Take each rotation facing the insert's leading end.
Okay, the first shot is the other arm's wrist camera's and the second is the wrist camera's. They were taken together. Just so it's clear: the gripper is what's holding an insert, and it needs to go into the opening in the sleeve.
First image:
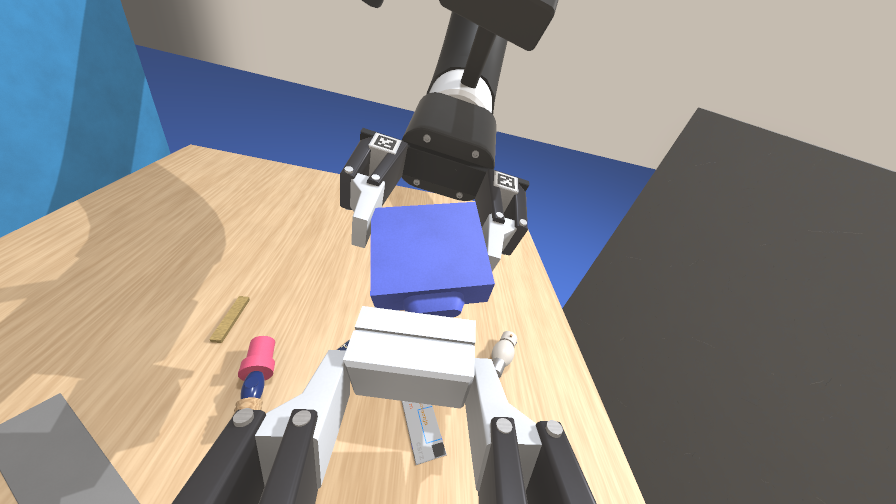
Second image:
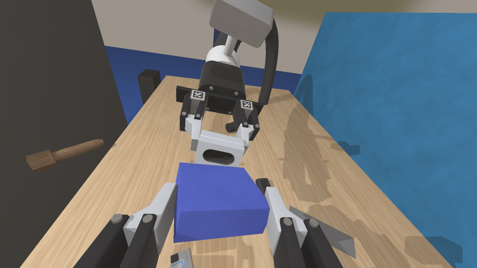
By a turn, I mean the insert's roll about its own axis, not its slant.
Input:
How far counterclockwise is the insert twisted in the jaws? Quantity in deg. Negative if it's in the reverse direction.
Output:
12

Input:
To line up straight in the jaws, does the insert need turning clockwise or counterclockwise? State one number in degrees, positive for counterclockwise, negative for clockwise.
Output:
-12
